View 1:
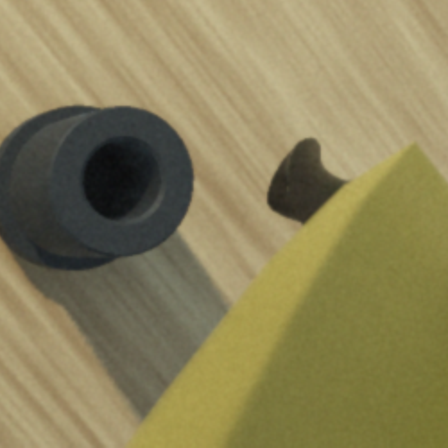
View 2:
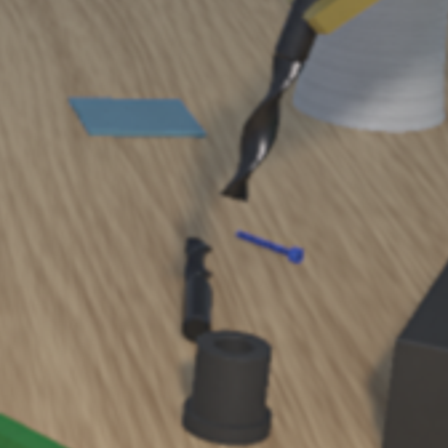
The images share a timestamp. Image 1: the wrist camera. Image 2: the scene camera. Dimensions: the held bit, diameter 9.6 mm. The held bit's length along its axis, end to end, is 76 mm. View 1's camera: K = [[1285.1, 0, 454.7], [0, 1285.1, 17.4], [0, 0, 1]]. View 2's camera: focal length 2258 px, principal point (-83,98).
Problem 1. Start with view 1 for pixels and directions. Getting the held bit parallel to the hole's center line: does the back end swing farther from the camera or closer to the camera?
Farther
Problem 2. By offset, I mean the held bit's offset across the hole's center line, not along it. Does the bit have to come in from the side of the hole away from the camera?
Yes
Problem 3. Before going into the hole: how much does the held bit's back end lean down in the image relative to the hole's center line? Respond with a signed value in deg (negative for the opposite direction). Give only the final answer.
11
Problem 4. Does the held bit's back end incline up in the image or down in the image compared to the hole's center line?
Down
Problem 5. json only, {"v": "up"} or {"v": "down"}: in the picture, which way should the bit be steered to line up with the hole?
{"v": "up"}
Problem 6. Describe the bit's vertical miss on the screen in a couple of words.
Too far down
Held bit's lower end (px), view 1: (294,174)
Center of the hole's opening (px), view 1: (124,180)
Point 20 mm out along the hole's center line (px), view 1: (177,172)
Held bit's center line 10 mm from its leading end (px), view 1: (318,189)
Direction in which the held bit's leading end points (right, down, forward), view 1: [-0.38, -0.05, 0.92]
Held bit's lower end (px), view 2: (233,197)
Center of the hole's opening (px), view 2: (234,344)
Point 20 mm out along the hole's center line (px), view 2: (241,277)
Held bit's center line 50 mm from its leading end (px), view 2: (300,29)
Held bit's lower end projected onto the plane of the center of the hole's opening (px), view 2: (219,337)
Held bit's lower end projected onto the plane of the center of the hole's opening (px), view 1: (163,189)
